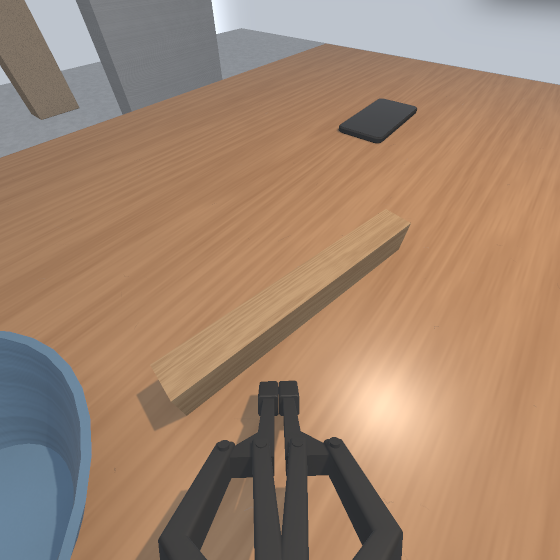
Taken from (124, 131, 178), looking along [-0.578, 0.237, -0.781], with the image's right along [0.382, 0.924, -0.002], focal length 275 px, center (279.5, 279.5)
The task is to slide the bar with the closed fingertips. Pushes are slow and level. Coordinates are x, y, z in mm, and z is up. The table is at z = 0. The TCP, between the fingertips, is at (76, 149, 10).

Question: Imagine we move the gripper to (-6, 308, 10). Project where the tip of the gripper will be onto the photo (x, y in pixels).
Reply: (407, 233)

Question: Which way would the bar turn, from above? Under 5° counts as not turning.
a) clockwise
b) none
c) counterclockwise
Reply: b

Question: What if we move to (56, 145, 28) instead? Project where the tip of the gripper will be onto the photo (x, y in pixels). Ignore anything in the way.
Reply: (259, 350)

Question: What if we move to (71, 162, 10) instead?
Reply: (295, 373)

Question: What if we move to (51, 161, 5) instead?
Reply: (281, 349)

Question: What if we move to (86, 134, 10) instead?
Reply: (259, 416)
